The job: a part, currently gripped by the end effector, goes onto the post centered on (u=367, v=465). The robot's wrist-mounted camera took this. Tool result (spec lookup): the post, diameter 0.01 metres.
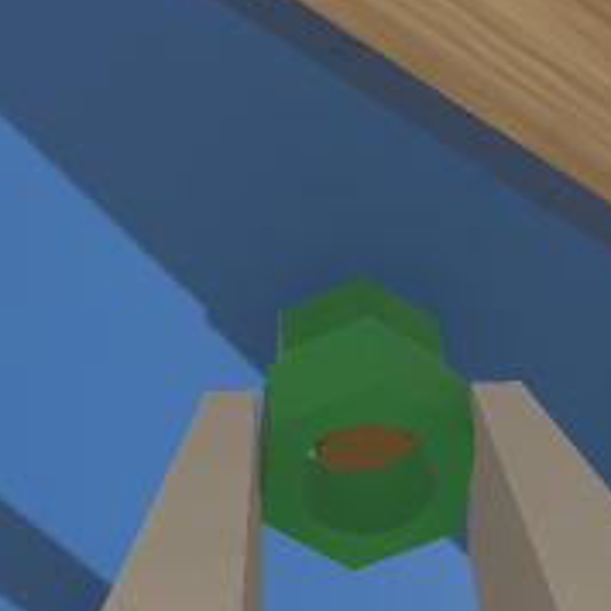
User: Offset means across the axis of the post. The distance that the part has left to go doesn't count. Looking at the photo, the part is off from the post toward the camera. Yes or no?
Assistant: Yes
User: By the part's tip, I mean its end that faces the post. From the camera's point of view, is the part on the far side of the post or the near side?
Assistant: The near side
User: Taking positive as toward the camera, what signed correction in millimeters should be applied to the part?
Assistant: -16.7 mm
